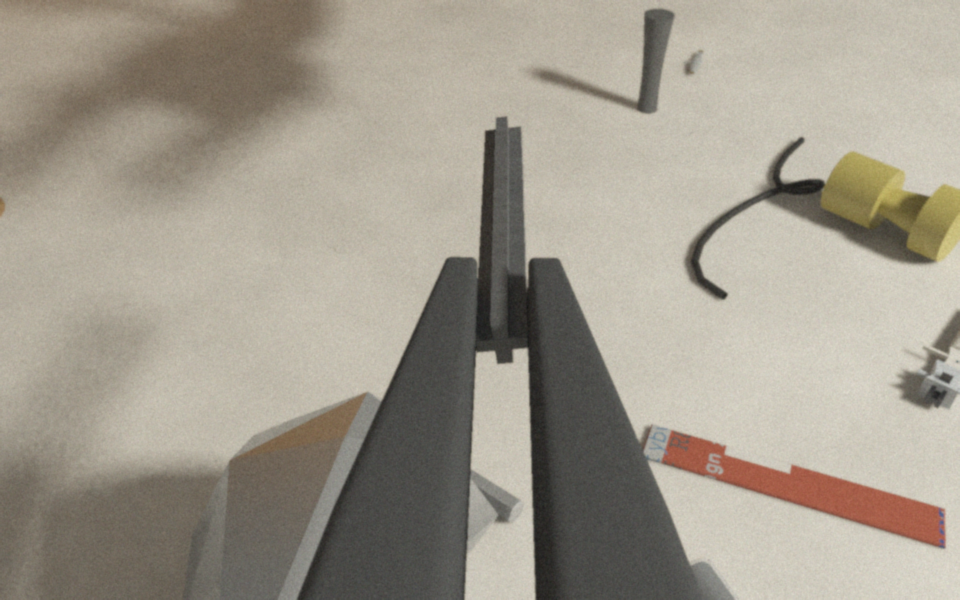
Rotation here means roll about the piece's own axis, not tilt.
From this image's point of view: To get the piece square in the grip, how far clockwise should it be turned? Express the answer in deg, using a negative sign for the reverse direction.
7
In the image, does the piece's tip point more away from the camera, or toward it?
Away
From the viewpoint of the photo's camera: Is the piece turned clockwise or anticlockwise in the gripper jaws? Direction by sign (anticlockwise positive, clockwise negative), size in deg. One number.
7
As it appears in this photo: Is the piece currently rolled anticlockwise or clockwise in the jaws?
Anticlockwise
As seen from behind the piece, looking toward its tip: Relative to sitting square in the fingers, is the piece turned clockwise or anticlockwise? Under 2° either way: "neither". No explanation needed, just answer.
Anticlockwise
